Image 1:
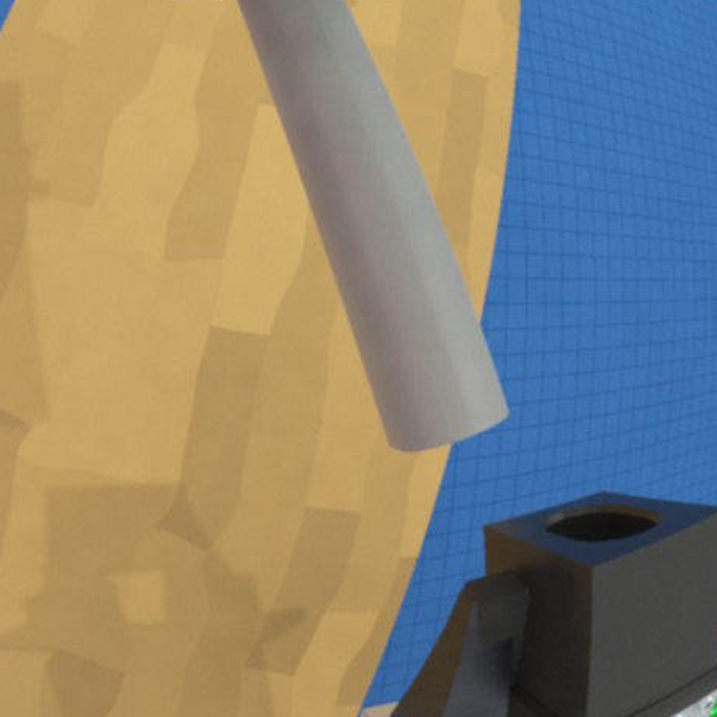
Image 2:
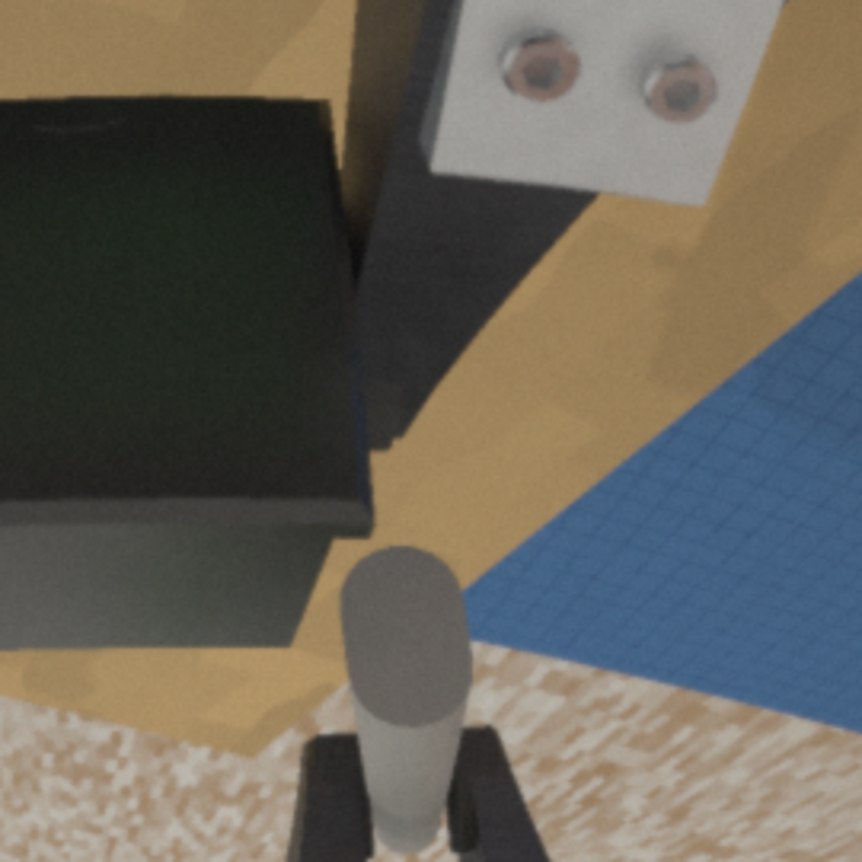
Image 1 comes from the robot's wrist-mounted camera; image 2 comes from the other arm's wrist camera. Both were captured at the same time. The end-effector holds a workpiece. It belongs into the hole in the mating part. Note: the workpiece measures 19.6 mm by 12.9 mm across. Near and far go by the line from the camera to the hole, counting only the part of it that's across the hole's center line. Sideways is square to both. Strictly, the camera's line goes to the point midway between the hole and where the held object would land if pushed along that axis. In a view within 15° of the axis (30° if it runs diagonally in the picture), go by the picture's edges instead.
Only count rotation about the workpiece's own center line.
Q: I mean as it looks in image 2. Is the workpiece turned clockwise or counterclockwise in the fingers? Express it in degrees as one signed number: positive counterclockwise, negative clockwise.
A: 0
